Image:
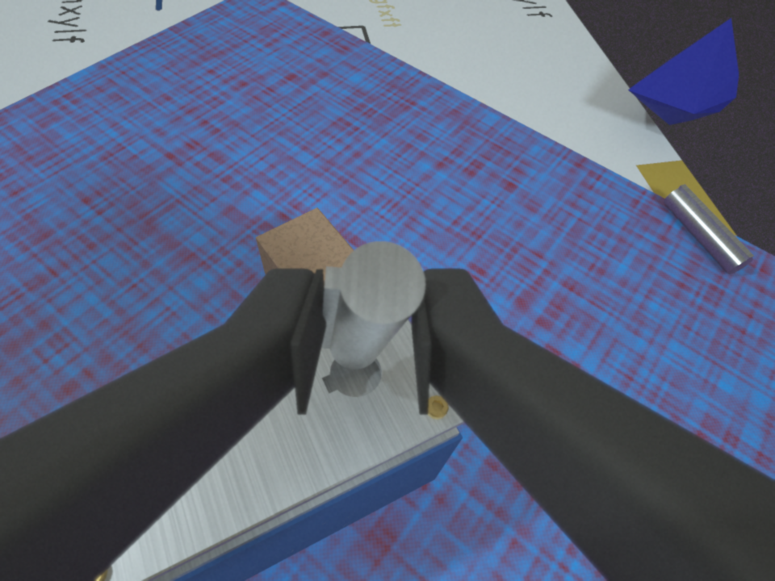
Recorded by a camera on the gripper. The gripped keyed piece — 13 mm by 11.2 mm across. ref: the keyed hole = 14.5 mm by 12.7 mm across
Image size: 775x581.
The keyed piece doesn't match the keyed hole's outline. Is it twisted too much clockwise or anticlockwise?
clockwise
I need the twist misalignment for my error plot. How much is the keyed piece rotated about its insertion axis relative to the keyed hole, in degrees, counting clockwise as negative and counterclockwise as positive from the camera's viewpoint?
-27°
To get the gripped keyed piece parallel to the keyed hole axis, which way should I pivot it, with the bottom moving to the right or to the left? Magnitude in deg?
right, 4 degrees
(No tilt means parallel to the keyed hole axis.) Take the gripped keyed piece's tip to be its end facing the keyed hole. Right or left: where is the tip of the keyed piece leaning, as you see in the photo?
left
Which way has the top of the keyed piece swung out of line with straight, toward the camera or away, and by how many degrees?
Toward the camera, 16°
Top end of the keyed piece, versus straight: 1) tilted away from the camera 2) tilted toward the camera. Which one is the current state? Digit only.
2
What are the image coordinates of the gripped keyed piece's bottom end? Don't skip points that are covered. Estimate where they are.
(355, 343)
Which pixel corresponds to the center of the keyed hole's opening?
(355, 372)
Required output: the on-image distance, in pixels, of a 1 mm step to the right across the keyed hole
4.1
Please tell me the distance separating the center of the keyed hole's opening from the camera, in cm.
12.3 cm
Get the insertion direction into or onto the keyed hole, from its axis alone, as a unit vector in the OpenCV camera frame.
[-0.06, 0.53, 0.85]
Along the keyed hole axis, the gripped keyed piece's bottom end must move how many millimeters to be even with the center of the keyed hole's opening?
16.2 mm
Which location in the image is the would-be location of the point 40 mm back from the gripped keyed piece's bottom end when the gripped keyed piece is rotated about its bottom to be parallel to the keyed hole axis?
(357, 223)
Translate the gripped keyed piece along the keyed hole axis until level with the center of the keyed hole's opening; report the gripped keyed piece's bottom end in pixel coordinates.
(354, 372)
